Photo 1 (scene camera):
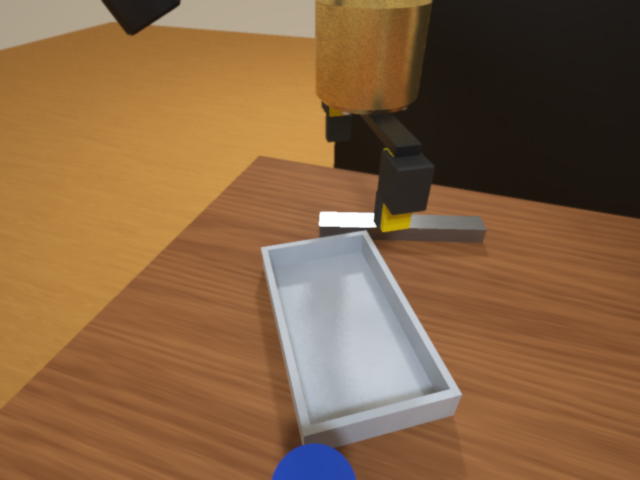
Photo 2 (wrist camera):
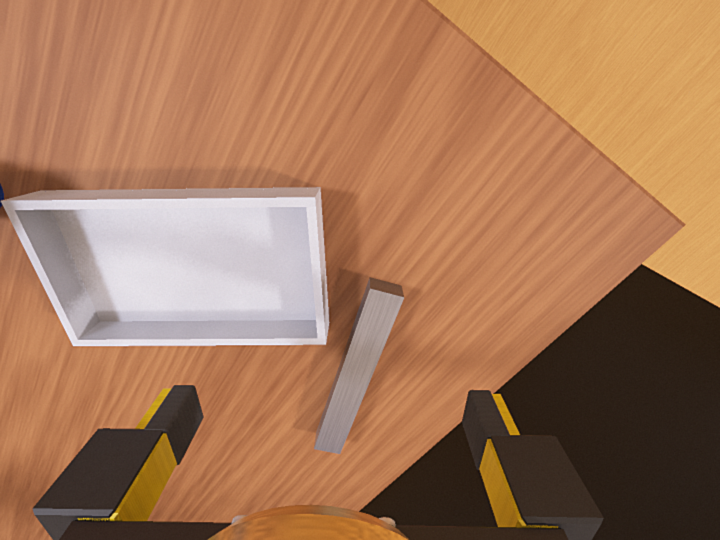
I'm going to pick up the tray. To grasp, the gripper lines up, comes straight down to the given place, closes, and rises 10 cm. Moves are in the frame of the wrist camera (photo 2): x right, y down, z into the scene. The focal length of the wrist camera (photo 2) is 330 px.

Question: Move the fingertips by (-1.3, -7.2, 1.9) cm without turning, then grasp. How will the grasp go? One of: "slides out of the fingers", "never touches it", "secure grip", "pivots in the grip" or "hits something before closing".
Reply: secure grip

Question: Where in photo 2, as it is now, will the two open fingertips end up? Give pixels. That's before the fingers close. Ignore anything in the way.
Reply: (192, 226) and (423, 230)
